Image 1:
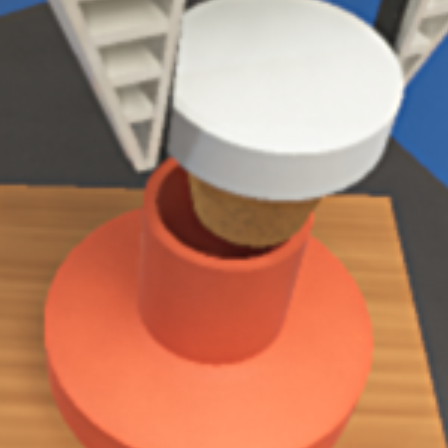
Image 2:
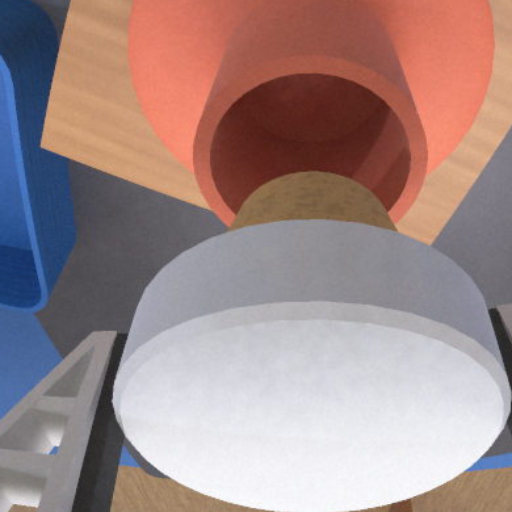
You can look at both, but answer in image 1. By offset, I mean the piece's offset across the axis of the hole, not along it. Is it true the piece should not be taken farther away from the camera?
No
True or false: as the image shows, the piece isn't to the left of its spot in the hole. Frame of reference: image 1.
True
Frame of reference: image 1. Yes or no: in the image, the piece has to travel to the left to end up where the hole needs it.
Yes
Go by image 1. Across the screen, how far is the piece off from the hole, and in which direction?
4.3 mm to the right
